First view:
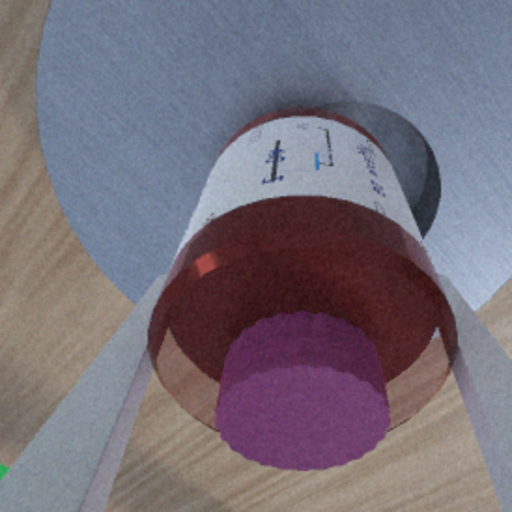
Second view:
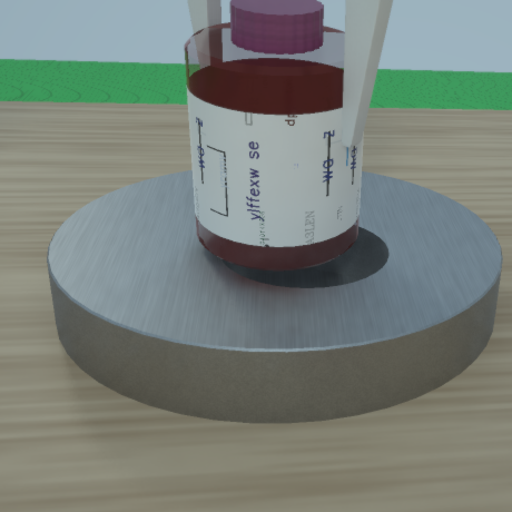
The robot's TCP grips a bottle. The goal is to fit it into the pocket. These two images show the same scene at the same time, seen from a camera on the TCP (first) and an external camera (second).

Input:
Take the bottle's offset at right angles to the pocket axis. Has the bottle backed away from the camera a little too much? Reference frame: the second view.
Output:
Yes

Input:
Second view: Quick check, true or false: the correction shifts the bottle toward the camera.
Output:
True

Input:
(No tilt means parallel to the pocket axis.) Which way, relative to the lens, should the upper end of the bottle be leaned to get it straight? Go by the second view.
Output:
Away from the lens

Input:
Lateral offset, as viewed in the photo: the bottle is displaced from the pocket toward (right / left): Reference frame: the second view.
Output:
Left

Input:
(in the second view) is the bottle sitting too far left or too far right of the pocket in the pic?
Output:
too far left

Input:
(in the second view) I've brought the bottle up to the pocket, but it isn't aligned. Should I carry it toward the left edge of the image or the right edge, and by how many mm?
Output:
The right edge, 9.8 mm
